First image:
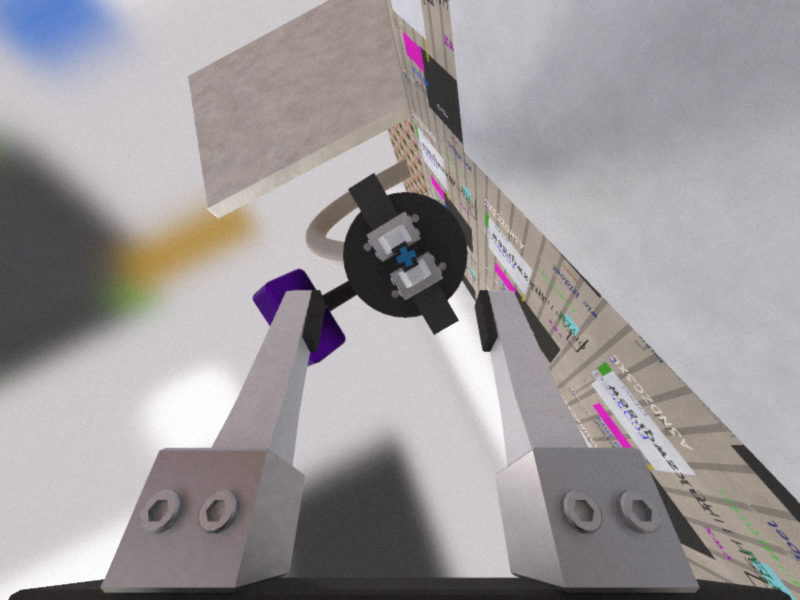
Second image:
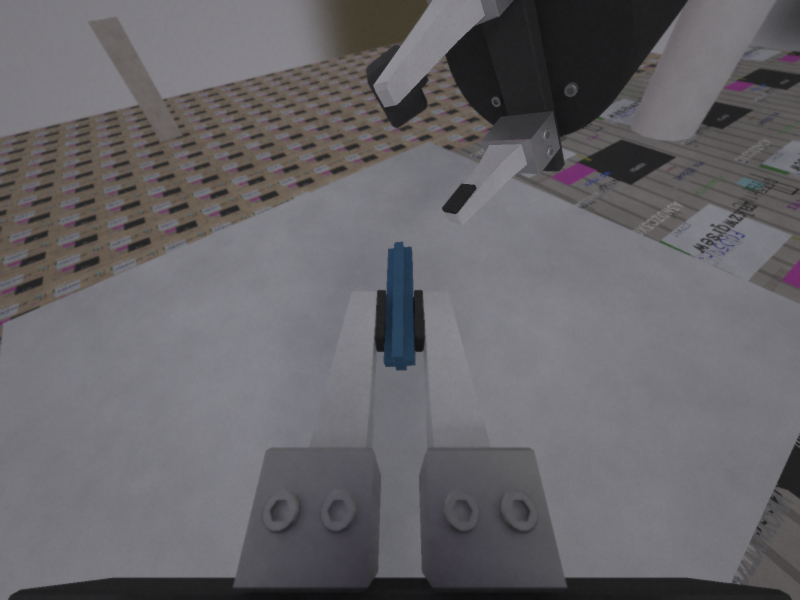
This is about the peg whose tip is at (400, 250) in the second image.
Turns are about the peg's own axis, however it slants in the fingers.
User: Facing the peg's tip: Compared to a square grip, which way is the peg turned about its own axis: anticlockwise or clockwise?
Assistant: clockwise
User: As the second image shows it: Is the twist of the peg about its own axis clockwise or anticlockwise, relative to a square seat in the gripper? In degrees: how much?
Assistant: anticlockwise, 8.2°
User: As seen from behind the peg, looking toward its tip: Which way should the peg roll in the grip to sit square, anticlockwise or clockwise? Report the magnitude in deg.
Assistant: clockwise, 8.2°
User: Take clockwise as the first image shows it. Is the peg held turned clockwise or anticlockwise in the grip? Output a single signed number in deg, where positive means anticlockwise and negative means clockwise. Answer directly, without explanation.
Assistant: -8.2
